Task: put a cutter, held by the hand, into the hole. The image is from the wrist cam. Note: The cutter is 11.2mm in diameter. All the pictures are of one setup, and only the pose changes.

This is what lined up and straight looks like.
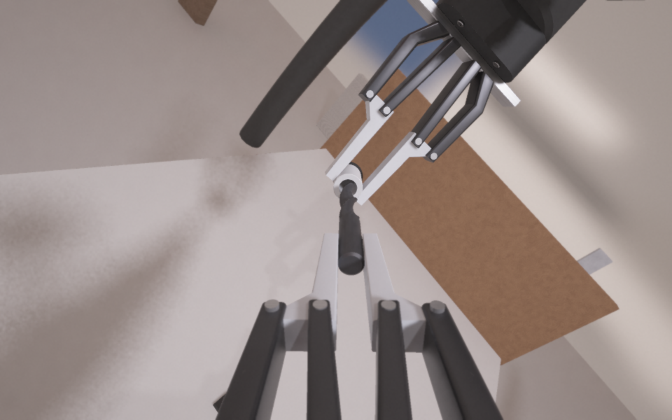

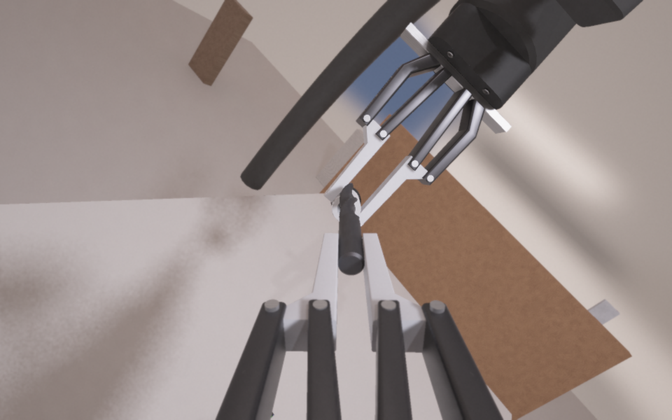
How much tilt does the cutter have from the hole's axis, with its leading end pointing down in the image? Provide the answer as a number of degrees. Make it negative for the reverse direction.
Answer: -9

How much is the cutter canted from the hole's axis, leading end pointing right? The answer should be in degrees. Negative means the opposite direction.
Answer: 0

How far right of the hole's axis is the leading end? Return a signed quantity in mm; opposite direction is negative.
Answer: 1.0

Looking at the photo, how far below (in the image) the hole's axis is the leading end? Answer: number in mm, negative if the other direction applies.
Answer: -13.3

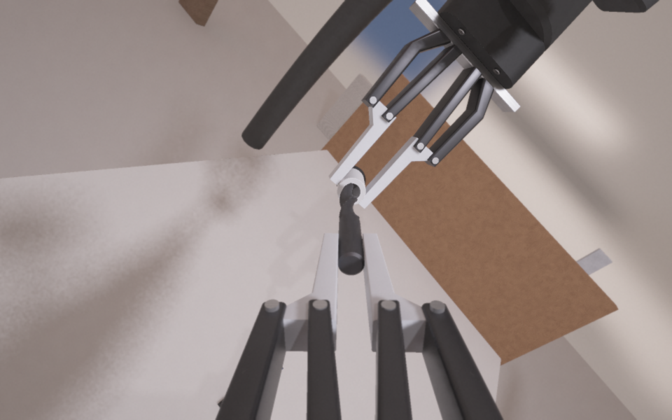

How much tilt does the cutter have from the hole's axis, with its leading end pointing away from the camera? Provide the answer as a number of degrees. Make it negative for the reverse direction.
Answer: 0

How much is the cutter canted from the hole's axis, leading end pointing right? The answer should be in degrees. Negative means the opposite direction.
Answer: 0

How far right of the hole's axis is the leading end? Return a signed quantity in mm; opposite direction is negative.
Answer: -2.2

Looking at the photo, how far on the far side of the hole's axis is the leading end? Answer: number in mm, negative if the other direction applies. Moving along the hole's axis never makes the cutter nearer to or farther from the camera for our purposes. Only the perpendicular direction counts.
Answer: -4.2

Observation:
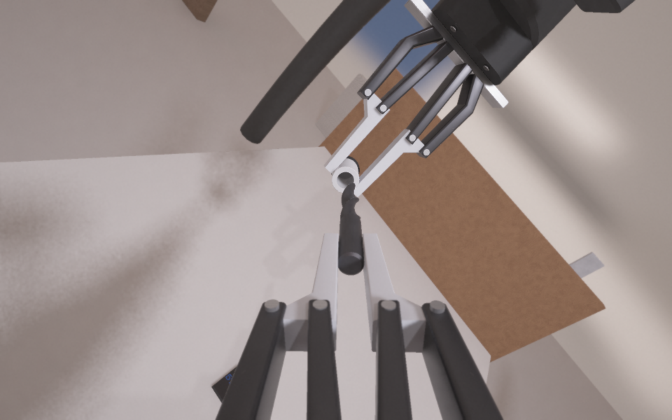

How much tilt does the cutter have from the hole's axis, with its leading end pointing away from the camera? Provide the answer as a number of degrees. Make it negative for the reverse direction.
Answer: 0

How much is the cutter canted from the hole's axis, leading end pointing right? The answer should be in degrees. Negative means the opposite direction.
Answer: 1

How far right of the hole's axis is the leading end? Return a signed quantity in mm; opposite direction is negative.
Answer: 3.0

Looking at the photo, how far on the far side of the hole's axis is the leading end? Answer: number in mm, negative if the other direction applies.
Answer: 0.3

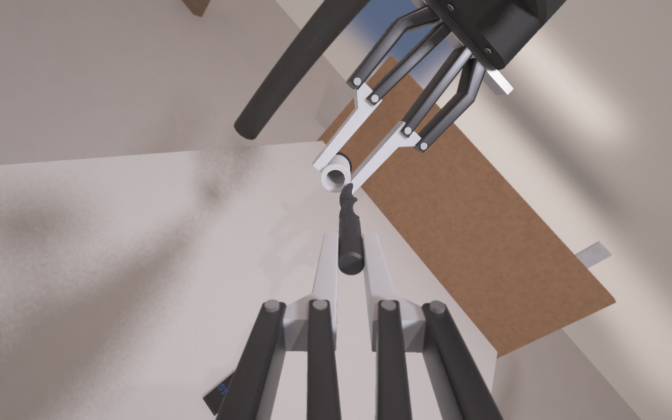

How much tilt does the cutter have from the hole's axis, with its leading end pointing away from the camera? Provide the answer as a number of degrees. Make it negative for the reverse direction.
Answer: 1

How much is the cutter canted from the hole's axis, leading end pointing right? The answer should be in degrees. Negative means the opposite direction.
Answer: 0

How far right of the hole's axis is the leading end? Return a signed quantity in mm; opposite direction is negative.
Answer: 8.4

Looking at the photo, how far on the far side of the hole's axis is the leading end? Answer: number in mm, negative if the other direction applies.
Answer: 7.5

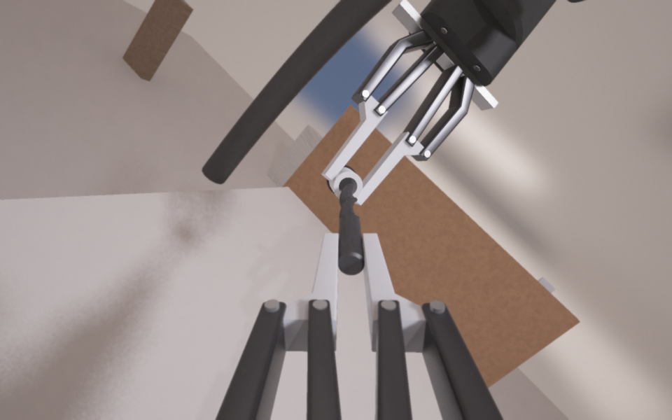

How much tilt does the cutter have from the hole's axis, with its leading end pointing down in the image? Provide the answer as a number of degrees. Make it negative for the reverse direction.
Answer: -8

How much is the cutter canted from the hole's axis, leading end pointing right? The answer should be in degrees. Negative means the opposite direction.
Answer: 8

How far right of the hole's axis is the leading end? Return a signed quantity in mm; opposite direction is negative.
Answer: -0.3

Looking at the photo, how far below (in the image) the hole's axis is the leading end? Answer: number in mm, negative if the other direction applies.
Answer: 2.0

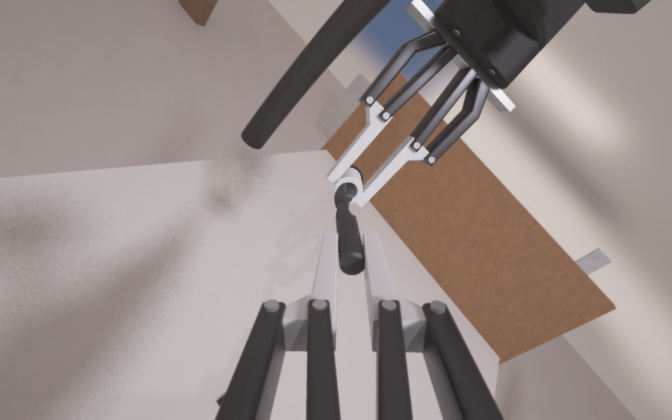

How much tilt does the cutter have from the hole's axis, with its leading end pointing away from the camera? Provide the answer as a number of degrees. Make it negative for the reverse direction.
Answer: 0

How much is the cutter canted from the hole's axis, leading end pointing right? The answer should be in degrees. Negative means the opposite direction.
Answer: -3

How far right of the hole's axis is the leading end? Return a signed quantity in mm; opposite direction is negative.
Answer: -4.5

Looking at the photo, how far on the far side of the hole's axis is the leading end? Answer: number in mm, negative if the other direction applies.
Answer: -4.4

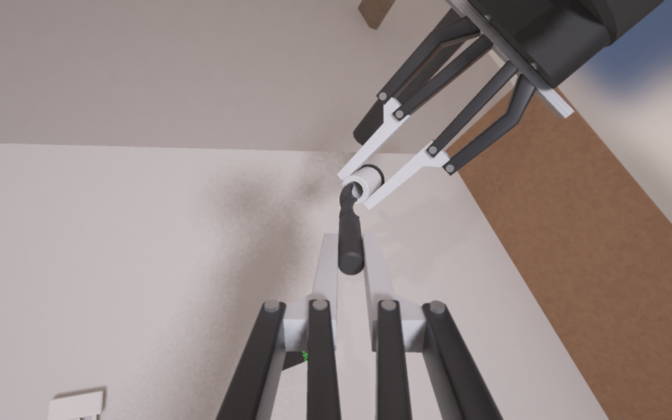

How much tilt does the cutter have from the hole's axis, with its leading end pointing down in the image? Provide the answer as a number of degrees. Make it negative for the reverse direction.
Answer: 0

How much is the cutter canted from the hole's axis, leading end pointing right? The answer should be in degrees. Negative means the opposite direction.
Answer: -26

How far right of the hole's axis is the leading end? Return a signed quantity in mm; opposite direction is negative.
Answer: -3.2

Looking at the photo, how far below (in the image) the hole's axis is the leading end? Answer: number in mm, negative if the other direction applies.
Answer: -0.6
